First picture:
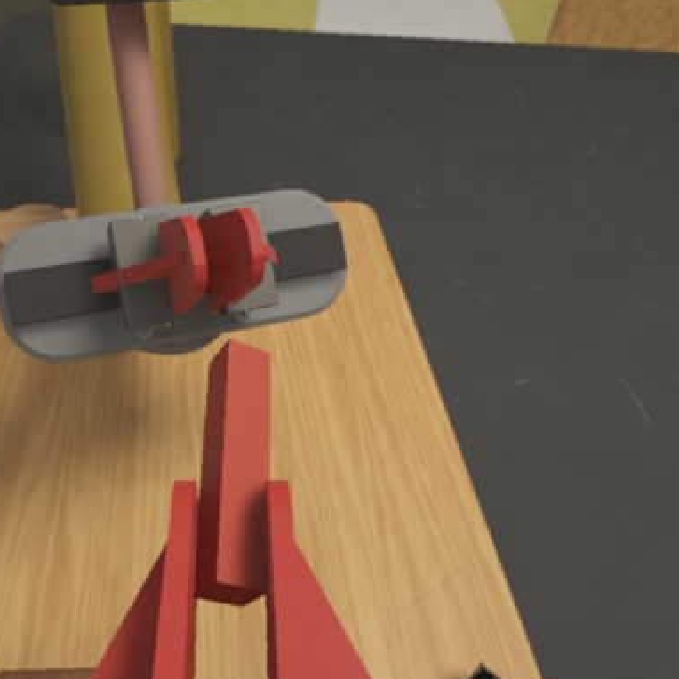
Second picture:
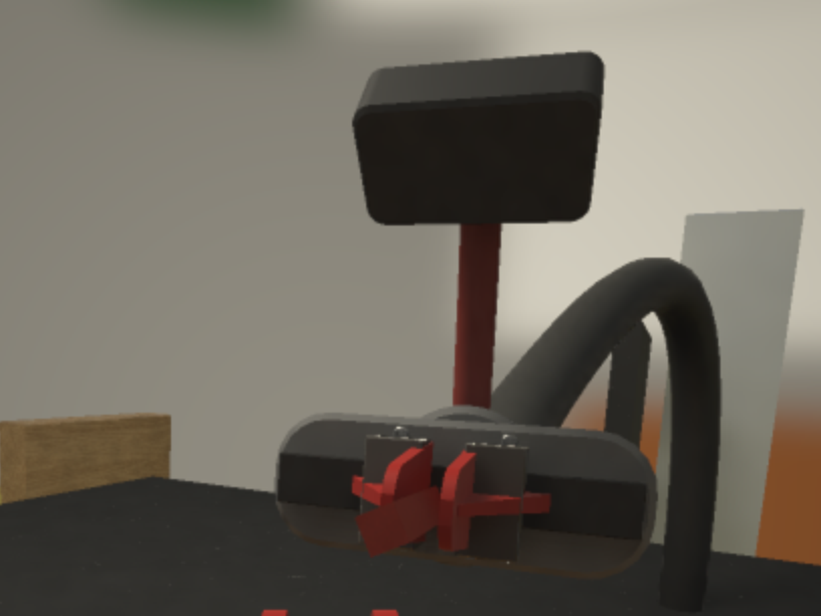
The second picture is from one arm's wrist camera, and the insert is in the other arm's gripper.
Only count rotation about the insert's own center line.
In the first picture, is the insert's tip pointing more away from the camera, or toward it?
away
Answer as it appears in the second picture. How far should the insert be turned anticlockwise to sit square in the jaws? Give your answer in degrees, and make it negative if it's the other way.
-27
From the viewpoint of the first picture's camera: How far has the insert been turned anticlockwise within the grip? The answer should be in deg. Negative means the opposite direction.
-27
